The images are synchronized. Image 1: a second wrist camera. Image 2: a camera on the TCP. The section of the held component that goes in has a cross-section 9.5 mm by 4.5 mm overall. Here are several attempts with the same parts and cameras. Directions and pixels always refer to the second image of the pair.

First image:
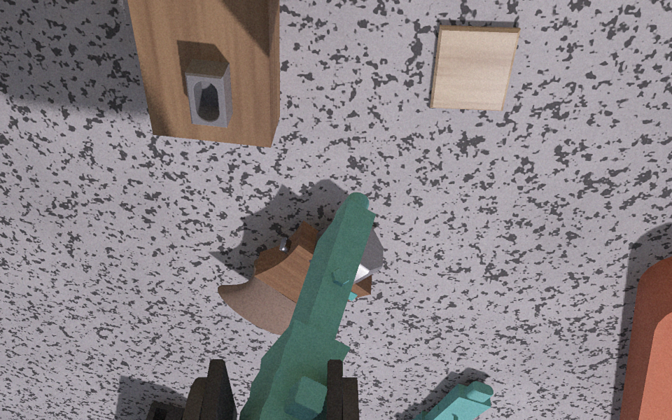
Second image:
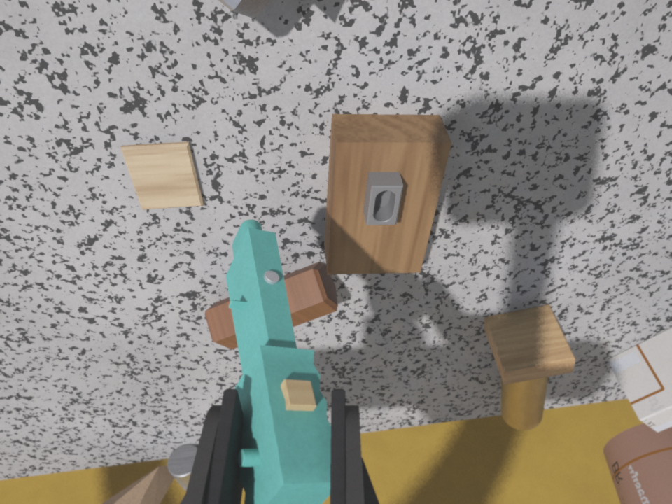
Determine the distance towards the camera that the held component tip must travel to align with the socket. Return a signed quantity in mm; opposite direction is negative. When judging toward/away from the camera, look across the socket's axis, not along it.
-12
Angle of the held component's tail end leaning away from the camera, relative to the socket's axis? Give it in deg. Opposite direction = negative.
1
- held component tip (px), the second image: [246, 235]
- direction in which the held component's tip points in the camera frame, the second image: [-0.24, -0.69, 0.69]
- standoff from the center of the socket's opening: 19 mm

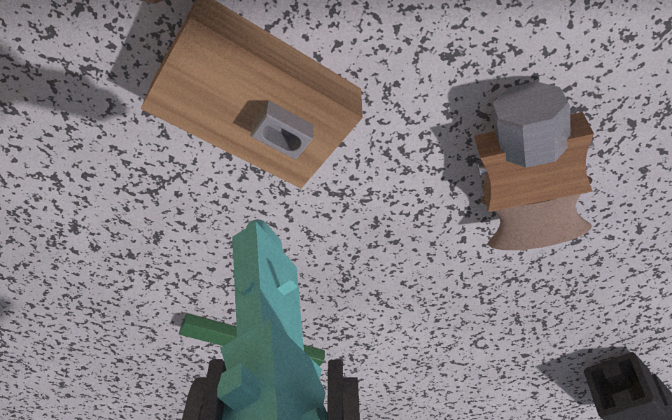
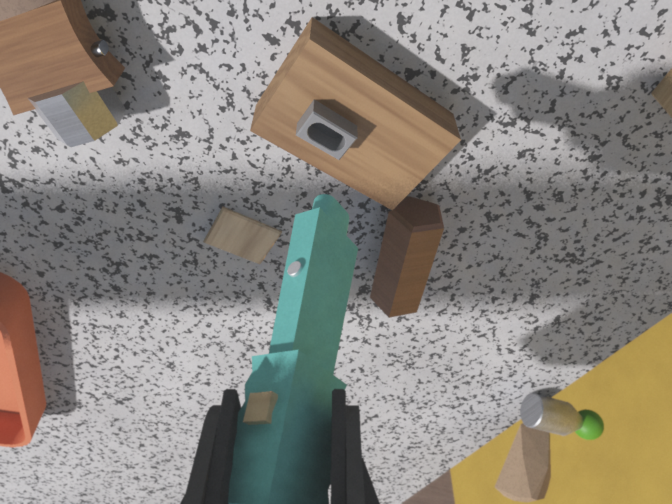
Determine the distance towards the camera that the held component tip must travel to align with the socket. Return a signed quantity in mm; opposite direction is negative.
-2
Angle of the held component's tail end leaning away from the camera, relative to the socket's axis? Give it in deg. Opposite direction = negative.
12
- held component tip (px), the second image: [332, 208]
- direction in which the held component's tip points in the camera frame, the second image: [0.14, -0.82, 0.55]
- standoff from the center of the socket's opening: 30 mm

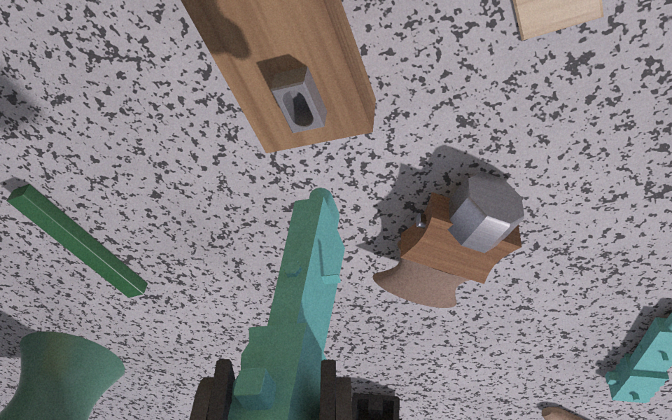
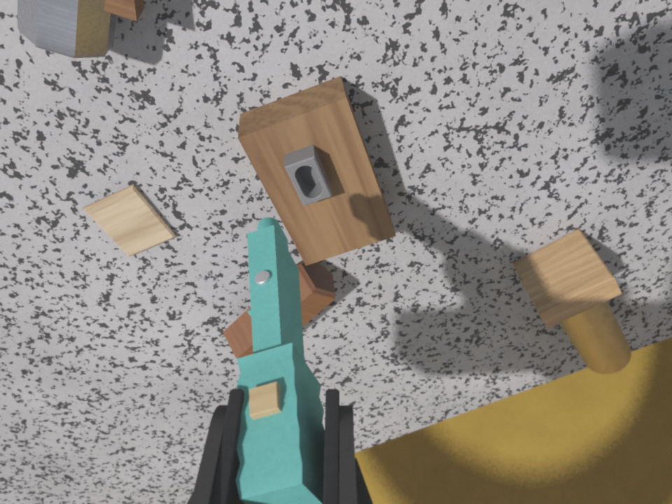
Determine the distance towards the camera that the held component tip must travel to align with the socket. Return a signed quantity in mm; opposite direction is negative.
-4
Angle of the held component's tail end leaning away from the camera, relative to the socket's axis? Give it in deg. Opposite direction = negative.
5
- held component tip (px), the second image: [272, 232]
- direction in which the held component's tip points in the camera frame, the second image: [-0.13, -0.70, 0.70]
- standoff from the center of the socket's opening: 25 mm

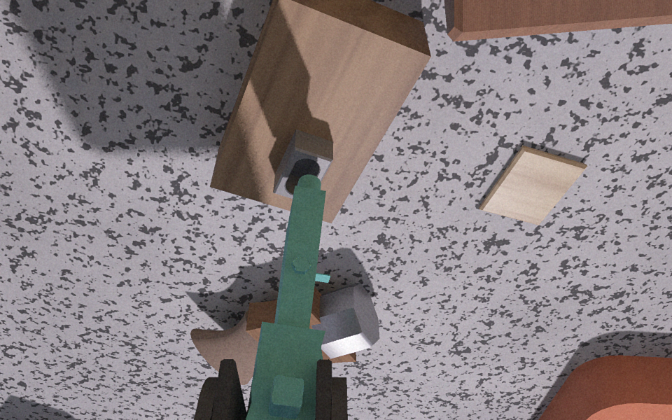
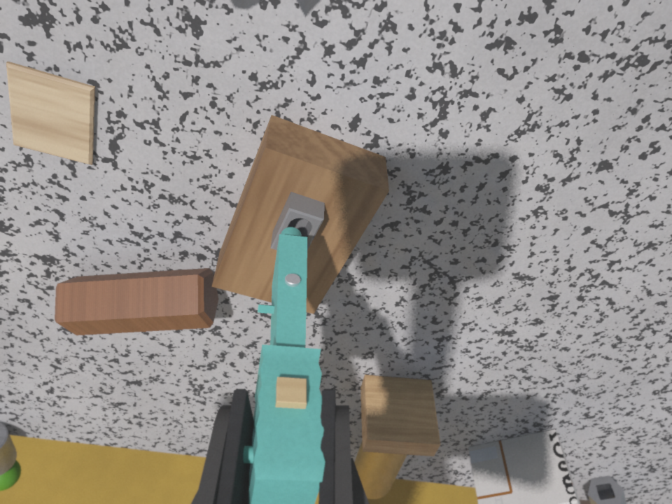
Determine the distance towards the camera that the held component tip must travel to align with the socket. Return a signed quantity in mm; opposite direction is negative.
0
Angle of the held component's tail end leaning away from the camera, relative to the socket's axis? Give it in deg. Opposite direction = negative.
-4
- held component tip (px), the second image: [289, 243]
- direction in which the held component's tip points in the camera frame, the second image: [-0.05, -0.65, 0.76]
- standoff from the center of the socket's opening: 3 mm

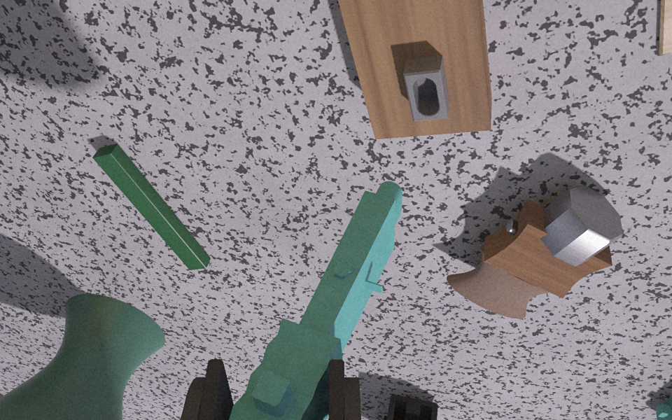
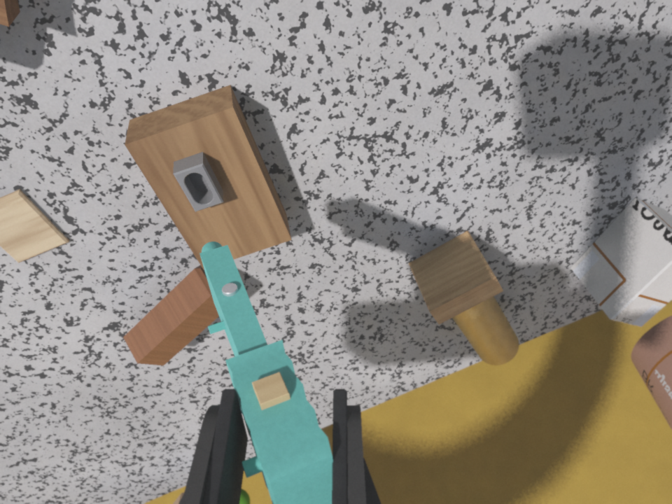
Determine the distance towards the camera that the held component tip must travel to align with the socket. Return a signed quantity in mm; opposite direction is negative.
-3
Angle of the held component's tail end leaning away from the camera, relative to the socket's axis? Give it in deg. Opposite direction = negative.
-5
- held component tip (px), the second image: [214, 258]
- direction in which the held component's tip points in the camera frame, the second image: [-0.39, -0.57, 0.72]
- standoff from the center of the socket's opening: 30 mm
